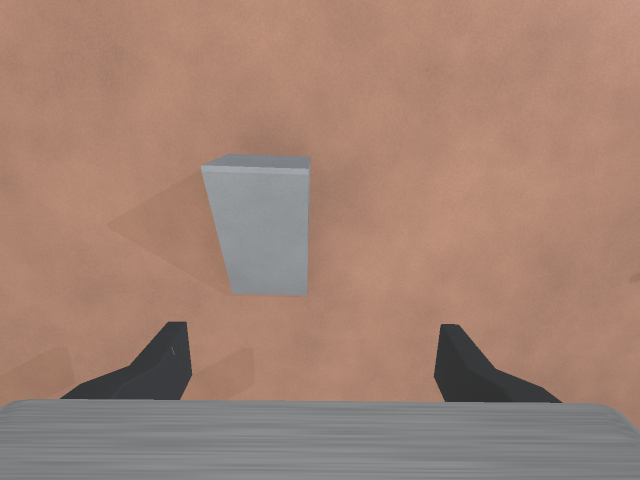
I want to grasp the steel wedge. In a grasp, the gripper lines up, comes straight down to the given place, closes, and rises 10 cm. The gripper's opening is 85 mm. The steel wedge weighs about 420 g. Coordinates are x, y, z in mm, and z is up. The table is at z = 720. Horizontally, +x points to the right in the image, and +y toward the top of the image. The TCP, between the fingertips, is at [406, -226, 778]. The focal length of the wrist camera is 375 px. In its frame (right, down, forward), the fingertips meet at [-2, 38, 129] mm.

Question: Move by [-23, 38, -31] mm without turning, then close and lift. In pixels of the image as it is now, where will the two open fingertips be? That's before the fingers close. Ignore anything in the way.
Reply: [145, 218] and [363, 221]

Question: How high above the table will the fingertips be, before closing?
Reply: 27 mm

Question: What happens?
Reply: It's held firmly, and lifts cleanly.
